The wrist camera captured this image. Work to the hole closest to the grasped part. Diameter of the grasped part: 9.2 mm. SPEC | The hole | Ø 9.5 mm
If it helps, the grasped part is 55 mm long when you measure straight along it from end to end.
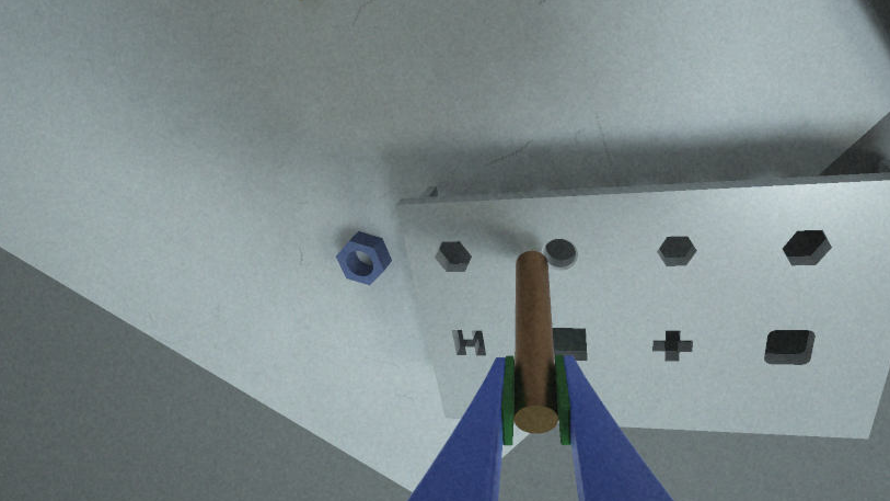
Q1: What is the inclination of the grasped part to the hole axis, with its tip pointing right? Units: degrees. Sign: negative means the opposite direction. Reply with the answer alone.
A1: -10
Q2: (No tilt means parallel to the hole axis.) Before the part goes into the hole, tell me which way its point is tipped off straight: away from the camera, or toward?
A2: Toward
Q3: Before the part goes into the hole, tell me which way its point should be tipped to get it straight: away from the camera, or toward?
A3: Away
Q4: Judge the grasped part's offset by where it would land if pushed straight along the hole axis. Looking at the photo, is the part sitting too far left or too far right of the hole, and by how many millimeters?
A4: Too far left, 7 mm
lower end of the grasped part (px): (531, 264)
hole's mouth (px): (559, 254)
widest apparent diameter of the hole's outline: 32 px
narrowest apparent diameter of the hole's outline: 28 px
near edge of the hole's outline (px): (563, 240)
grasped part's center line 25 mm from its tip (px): (533, 322)
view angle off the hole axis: 28 deg
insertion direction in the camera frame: [0.20, -0.52, 0.83]
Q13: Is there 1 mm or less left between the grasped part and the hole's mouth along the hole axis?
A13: no
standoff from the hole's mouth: 8 mm
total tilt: 11 deg
